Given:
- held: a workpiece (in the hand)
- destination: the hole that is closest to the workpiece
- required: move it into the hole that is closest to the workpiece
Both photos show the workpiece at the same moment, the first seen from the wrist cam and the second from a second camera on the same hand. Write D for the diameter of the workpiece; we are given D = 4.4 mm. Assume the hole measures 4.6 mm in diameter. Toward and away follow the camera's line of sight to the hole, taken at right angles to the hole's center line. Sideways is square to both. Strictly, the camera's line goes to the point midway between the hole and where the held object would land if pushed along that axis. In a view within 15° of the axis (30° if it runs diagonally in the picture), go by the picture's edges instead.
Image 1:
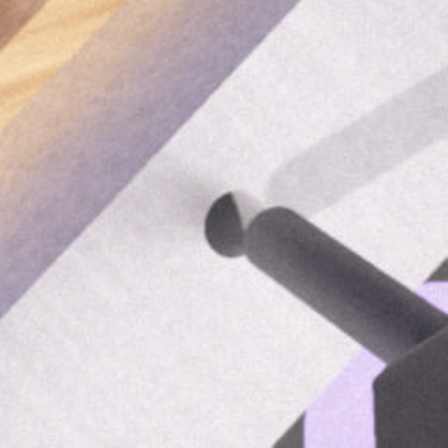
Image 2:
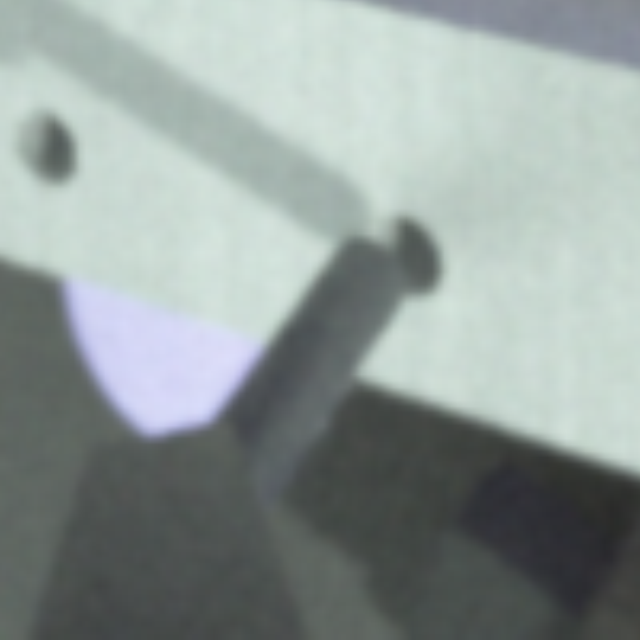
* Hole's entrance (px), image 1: (235, 224)
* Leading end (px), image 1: (271, 236)
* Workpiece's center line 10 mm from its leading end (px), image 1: (356, 296)
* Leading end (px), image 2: (370, 274)
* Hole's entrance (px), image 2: (404, 256)
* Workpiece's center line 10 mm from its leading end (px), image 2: (297, 380)
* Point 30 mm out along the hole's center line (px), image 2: (92, 605)
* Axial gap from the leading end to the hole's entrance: 3 mm
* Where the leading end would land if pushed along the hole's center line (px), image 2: (397, 245)
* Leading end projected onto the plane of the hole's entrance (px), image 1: (244, 224)
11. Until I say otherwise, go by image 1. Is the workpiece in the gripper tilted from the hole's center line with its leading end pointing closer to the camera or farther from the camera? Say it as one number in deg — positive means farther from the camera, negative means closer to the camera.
+1
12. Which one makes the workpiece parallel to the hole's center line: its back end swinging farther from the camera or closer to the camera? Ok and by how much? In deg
1° farther
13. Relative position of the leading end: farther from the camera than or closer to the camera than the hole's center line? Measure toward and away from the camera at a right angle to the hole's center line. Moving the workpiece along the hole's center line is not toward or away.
Farther
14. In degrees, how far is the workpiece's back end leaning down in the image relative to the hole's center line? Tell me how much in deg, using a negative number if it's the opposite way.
+6
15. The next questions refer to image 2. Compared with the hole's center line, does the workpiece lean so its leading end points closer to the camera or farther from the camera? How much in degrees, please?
5° farther
